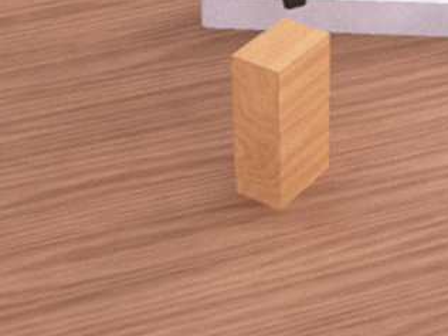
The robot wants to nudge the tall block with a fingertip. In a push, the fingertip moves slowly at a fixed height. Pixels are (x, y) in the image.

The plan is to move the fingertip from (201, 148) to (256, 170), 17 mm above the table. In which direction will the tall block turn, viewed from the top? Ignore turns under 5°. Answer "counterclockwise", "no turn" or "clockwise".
counterclockwise

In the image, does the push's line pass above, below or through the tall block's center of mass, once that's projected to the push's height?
Below it

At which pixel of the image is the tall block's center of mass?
(282, 113)

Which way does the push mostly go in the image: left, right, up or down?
right
